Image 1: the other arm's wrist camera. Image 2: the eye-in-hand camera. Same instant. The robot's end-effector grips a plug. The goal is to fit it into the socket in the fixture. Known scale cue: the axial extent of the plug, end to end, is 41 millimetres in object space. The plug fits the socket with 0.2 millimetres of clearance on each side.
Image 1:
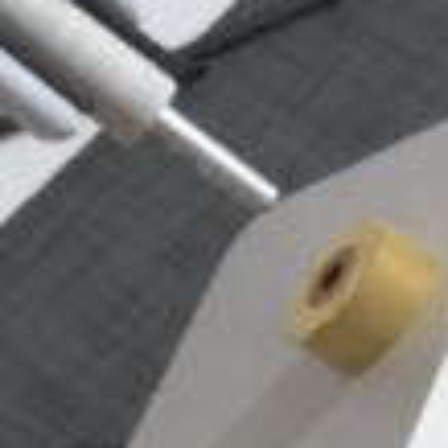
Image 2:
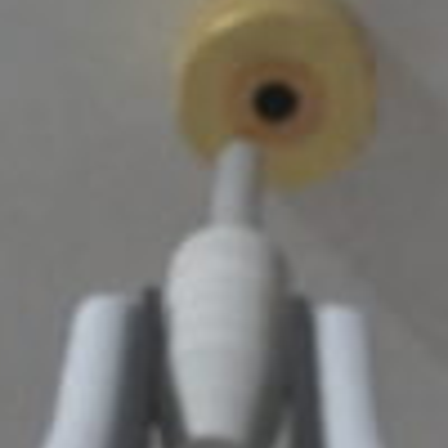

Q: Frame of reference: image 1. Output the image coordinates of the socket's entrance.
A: (331, 276)
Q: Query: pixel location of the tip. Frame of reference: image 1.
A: (270, 204)
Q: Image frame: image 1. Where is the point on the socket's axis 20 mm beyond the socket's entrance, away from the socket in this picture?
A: (202, 183)
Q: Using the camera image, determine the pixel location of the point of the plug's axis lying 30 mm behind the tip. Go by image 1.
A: (68, 51)
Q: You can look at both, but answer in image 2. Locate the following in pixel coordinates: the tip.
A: (242, 160)
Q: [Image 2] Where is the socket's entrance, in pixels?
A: (275, 102)
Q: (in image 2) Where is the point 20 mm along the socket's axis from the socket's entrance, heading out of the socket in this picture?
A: (277, 212)
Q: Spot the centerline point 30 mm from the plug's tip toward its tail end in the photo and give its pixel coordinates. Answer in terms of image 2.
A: (222, 372)
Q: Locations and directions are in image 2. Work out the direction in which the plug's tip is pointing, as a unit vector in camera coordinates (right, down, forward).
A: [0.12, -0.37, 0.92]
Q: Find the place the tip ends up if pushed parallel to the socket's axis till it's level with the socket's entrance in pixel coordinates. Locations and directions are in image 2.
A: (243, 100)
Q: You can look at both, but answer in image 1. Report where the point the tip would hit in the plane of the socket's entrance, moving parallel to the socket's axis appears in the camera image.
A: (342, 257)
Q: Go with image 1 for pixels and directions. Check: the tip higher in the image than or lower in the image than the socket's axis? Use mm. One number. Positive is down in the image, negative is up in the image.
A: -3
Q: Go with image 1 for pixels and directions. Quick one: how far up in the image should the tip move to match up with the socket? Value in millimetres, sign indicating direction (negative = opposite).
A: -3
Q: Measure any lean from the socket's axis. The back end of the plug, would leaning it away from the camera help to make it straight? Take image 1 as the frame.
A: No
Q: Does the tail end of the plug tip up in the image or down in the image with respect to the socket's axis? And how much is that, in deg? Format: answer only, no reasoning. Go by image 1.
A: Up, 1°
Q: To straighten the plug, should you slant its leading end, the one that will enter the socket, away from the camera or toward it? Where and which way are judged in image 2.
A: away
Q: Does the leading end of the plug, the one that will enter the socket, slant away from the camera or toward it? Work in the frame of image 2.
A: toward
